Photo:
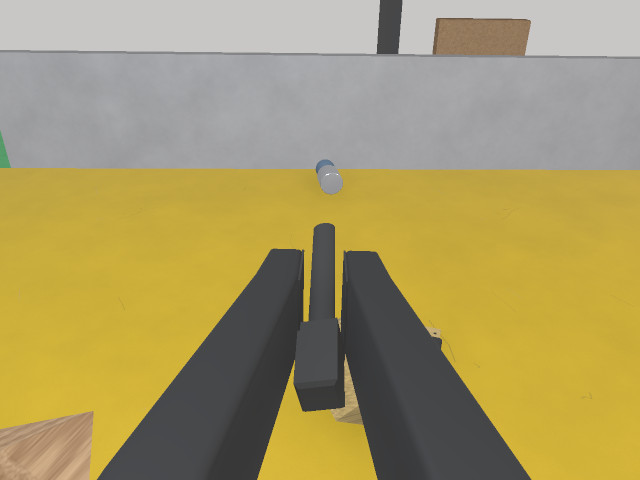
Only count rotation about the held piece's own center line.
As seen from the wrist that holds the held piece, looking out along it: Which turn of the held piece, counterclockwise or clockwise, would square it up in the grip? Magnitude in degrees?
clockwise, 12°
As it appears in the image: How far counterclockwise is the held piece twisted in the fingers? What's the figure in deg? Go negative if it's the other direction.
12
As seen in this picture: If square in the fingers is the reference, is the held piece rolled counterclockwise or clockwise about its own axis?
counterclockwise
